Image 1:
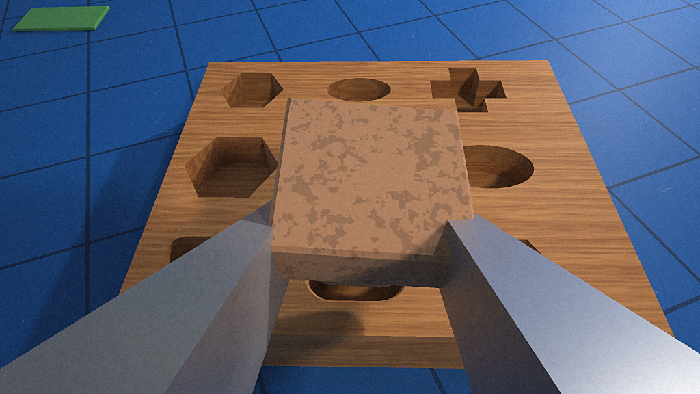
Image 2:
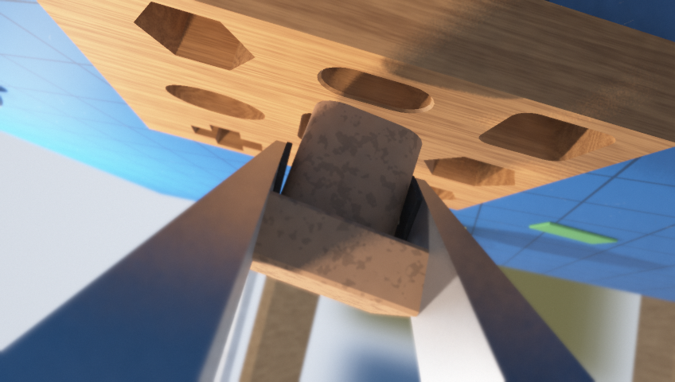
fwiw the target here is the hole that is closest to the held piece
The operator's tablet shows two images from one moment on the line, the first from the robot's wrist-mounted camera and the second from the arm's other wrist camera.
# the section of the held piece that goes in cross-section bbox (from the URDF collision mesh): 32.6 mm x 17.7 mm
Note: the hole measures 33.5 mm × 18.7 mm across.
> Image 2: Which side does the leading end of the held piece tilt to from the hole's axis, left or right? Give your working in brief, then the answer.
Leading end at (367, 127)
30 mm back along its center line: (334, 224)
If it were straight, that would be at (344, 229)
The difference has a component of 10.7 px left
At about 3.69 px/mm, that's 10.7 / 3.69 = 2.9 mm
Its back end leans asin(2.9 / 30) = 6° that way, so its leading end points right
So: right

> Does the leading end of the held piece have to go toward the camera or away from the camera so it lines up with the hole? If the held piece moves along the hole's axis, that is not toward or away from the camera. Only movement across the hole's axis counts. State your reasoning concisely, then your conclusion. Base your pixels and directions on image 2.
Image 2: leading end at (367, 127), hole at (375, 91)
Image 1: leading end at (355, 260), hole at (355, 274)
Let g be the gap along the axis, d the offset away from image 2's camera, and s the offset to the right in image 2
s ≈ 0.2 mm
In image 2 it looks 10.1 mm out along the axis: 0.92 g + 0.4 d = 10.1
In image 1 it looks 4.5 mm out along the axis: 0.5 g + 0.86 d - 0.09 s = 4.5
Solving: g = 11.6 mm, d = -1.5 mm
So: away

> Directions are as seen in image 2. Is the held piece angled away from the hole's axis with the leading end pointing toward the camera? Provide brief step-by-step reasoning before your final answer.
If it were straight, the held piece would be seen about 71° from end-on
It's seen about 65° from end-on
Its back end leans 71 - 65 = 6° toward the camera, so its leading end points away from the camera
So: no

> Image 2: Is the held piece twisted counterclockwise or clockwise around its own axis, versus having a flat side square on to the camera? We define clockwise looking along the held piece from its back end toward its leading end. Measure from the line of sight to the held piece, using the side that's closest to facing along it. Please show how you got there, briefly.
Across its leading end, its midline runs from (315, 106) to (419, 147)
Square to the camera, that would run from (314, 109) to (421, 145)
So it's rolled about 6° clockwise
So: clockwise

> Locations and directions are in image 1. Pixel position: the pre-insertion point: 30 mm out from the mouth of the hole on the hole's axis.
(354, 223)

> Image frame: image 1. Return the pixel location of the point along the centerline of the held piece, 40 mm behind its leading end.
(370, 187)

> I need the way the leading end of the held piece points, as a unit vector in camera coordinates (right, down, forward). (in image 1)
[-0.09, 0.57, 0.82]

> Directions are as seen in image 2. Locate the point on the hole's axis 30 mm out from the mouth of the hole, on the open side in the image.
(352, 189)

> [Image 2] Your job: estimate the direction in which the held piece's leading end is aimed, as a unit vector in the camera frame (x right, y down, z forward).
[0.32, -0.91, 0.27]

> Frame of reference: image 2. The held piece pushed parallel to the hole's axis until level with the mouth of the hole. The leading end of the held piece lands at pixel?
(376, 90)

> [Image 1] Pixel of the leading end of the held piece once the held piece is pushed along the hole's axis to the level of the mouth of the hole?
(355, 278)
